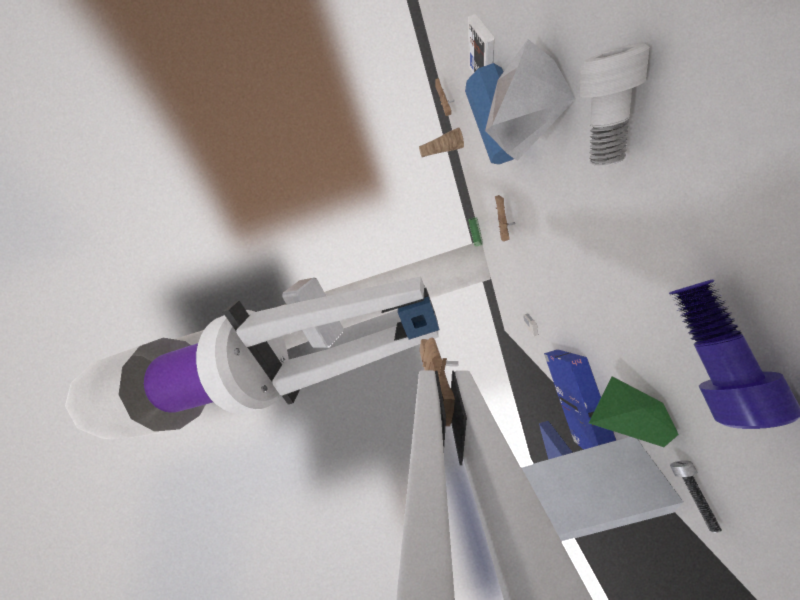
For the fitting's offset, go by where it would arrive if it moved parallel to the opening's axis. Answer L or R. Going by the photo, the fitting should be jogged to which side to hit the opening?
L

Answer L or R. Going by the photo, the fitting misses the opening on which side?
R

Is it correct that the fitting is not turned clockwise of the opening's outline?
No

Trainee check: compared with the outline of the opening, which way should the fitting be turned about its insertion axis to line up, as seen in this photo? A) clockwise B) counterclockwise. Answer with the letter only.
B

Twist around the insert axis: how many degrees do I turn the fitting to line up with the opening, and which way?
26°, counterclockwise

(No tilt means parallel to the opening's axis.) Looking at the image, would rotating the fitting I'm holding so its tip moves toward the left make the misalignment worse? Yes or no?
Yes

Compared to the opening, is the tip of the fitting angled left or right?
Left.
